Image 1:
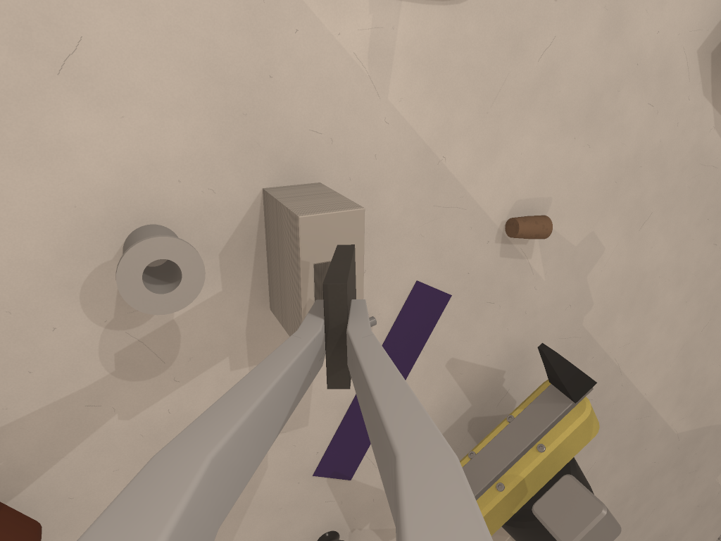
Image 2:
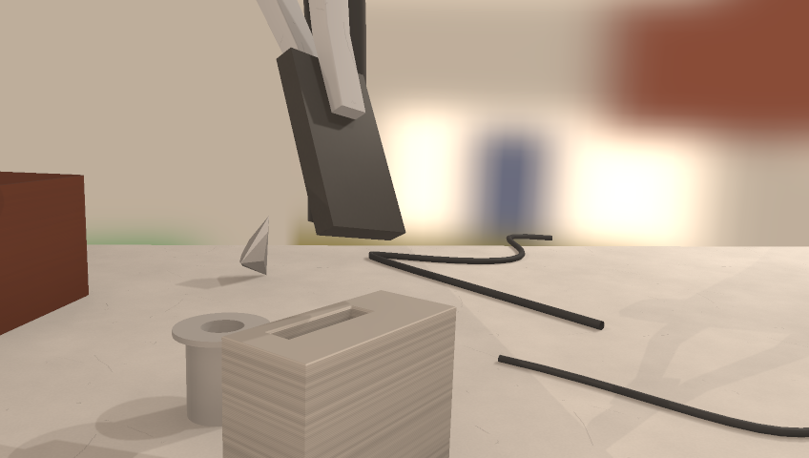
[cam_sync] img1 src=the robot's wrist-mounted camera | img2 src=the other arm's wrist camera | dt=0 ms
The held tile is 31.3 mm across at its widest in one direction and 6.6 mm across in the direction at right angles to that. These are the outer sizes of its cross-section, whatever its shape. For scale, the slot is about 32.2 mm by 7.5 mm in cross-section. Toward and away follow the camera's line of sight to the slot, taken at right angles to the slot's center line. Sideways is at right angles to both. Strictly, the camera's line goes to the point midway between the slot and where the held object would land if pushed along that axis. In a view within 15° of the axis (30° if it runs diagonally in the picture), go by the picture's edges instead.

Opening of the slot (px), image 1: [323, 298]
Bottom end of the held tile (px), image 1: [347, 285]
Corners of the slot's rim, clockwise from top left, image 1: [314, 265], [331, 262], [331, 330], [316, 333]
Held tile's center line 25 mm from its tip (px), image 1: [343, 305]
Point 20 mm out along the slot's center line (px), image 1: [342, 318]
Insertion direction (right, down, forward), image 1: [-0.44, -0.36, 0.82]
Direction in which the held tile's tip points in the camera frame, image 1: [0.03, -0.24, 0.97]
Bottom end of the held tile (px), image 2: [364, 234]
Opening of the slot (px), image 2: [323, 320]
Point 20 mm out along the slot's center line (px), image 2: [324, 248]
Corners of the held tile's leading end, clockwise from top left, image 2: [316, 235], [333, 226], [406, 233], [389, 240]
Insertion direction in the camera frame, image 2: [-0.03, 0.99, 0.15]
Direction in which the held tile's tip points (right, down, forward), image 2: [0.25, 0.93, -0.27]
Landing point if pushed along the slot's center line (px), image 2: [362, 309]
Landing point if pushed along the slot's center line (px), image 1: [324, 264]

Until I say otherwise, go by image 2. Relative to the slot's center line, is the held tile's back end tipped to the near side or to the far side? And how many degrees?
26.1° to the far side

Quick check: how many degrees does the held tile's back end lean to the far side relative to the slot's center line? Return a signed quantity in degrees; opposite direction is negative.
26.1

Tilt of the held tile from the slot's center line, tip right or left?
Right

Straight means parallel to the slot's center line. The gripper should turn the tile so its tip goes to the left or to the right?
So the tip goes to the left.

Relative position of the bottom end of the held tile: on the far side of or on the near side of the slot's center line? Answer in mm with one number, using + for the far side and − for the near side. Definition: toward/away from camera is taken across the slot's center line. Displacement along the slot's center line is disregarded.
11.0

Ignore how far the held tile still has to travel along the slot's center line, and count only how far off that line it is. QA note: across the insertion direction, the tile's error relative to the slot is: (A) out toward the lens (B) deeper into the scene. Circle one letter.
B
